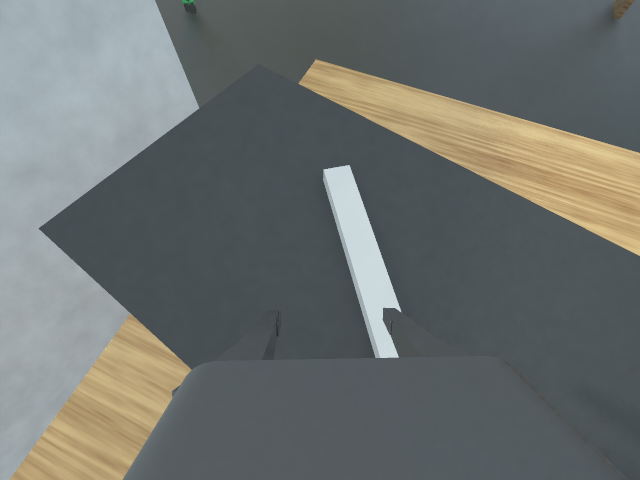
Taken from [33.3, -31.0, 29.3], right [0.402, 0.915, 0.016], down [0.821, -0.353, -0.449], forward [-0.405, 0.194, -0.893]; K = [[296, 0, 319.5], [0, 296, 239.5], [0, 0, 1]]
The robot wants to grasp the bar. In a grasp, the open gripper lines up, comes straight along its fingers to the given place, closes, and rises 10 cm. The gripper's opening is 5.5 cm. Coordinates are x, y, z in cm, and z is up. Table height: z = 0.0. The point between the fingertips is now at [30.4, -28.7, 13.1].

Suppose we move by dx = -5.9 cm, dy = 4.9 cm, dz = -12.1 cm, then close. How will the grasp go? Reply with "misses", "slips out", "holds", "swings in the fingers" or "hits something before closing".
hits something before closing
